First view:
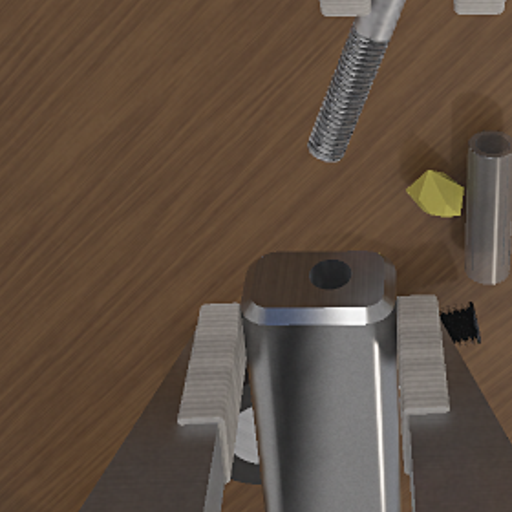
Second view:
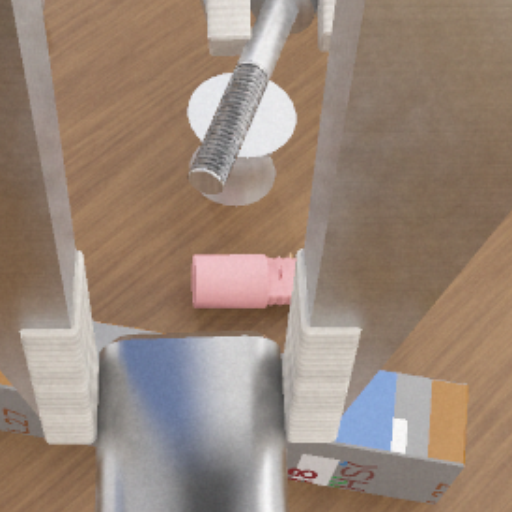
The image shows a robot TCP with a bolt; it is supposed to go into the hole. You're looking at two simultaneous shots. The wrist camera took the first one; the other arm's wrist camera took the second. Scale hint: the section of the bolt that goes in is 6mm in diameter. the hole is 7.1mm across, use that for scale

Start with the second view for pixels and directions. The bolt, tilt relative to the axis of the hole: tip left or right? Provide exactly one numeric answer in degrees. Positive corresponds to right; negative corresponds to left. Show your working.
Tip at (205, 182)
30 mm back along its center line: (266, 40)
If it were straight, that would be at (202, 32)
The difference has a component of 63.9 px right
At about 6.12 px/mm, that's 63.9 / 6.12 = 10.4 mm
Its back end leans asin(10.4 / 30) = 20° that way, so its tip points left
Answer: -20

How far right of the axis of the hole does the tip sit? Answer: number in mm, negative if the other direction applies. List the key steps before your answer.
Tip at (205, 182), hole at (204, 357)
Gap along the axis ≈ 28.1 mm
Pushed straight in, it lands at (208, 346)
Its miss has a component of 4.6 px right
Scale that way ≈ 7.01 px/mm
Offset = 4.6 / 7.01 = 0.7 mm
Answer: 0.7

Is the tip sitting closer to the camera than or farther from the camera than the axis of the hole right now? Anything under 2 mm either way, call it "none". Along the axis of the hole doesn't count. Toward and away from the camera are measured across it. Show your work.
The second view: tip at (205, 182), hole at (204, 357)
The first view: tip at (325, 150), hole at (330, 274)
Let g be the gap along the axis, d the offset away from the second view's camera, and s the offset to the right in the second view
s ≈ 0.7 mm
In the second view it looks 26.5 mm out along the axis: 0.89 g - 0.46 d = 26.5
In the first view it looks 18.2 mm out along the axis: 0.73 g + 0.68 d - 0.05 s = 18.2
Solving: g = 28.1 mm, d = -3.3 mm
Answer: closer
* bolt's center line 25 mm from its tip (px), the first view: (378, 14)
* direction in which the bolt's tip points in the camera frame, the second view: [-0.34, 0.86, -0.39]
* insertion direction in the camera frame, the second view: [0.01, 0.91, -0.42]
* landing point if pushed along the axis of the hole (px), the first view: (333, 288)
